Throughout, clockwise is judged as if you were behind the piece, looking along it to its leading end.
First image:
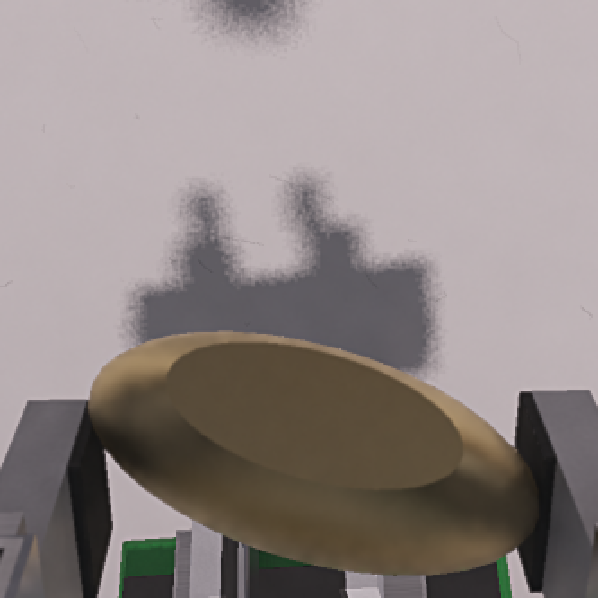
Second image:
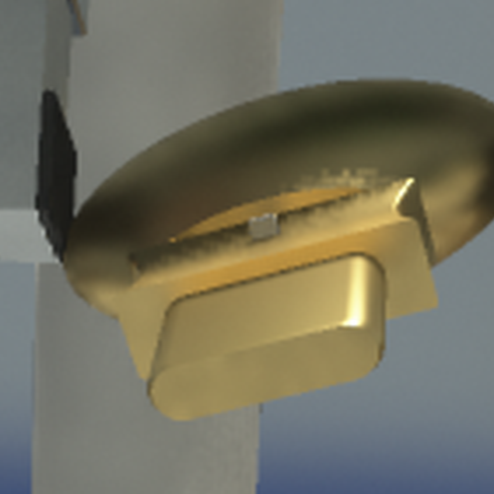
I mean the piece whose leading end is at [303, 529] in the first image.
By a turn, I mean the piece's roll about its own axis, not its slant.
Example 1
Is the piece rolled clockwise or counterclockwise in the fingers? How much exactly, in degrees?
17° clockwise

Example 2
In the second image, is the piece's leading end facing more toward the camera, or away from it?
toward
